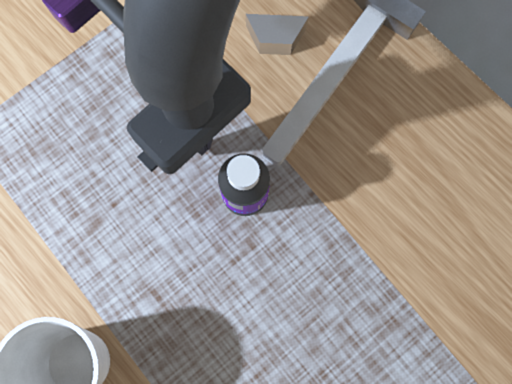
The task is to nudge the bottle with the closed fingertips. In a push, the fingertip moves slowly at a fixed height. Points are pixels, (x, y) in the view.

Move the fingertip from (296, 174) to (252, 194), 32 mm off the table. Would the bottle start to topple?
No.

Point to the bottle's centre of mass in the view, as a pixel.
(244, 184)
